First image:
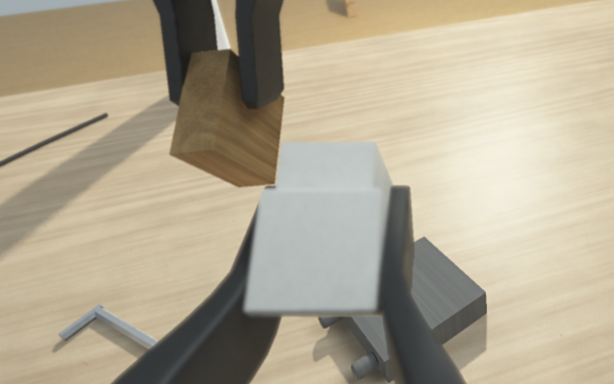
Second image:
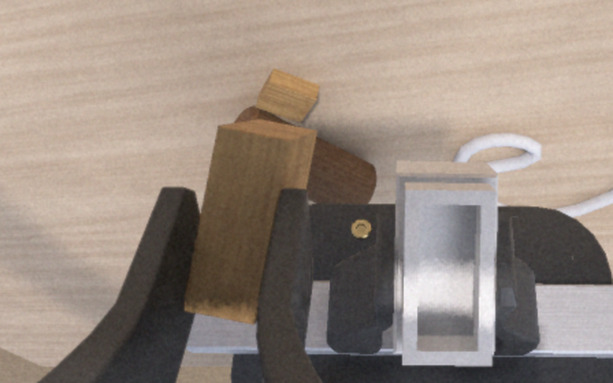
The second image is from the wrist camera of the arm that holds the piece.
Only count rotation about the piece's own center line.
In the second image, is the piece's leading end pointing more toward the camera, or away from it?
away
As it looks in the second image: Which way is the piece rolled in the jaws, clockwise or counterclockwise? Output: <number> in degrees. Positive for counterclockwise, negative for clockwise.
-10.3
